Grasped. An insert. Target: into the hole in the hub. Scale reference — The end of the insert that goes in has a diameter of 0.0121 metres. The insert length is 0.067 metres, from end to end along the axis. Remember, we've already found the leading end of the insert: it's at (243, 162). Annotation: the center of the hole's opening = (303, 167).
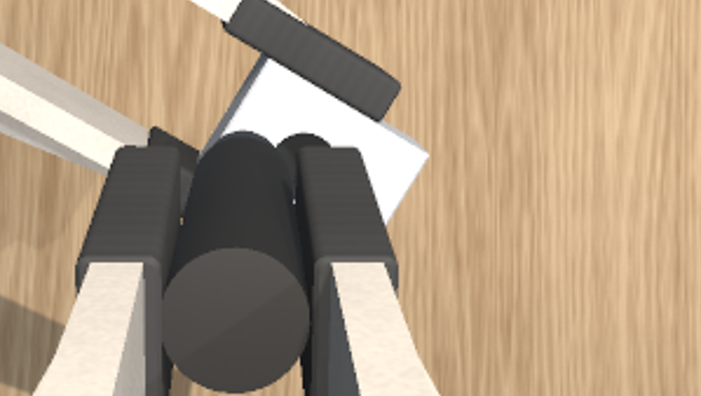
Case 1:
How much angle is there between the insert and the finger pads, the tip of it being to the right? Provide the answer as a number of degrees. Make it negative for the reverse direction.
+1

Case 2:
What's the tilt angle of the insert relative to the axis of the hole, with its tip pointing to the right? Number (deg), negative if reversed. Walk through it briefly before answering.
Tip at (243, 162)
50 mm back along its center line: (237, 263)
If it were straight, that would be at (256, 258)
The difference has a component of 18.5 px to the left
At about 8.7 px/mm, that's 18.5 / 8.7 = 2.1 mm
Its back end leans asin(2.1 / 50) = 2° that way, so its tip points to the right
Answer: +2

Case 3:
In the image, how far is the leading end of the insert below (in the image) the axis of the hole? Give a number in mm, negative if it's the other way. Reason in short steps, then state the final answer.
Tip at (243, 162), hole at (303, 167)
Gap along the axis ≈ 12.0 mm
Pushed straight in, it lands at (241, 147)
Its miss has a component of 20.2 px toward the top of the picture
Scale that way ≈ 5.61 px/mm
Offset = 20.2 / 5.61 = 3.6 mm
Answer: -3.6
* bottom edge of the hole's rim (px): (303, 201)
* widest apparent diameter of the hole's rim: 70 px
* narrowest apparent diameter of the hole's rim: 68 px
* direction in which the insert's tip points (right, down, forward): [-0.01, -0.10, 1.00]
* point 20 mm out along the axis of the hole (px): (314, 195)
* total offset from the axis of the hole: 11.5 mm
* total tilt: 3°
